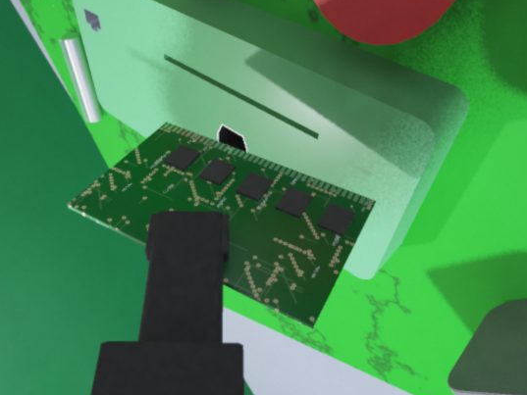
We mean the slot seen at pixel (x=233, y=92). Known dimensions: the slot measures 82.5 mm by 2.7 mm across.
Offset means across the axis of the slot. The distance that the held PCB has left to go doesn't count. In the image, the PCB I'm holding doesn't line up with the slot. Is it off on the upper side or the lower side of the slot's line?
lower
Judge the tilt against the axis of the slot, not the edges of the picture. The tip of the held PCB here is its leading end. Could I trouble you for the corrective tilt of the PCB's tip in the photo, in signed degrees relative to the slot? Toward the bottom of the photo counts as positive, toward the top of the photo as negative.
+7°
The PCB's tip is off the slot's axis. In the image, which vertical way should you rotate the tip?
Down
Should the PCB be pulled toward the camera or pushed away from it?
pushed
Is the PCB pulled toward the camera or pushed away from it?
pulled
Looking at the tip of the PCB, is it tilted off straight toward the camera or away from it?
Away
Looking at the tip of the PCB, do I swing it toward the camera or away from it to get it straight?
Toward
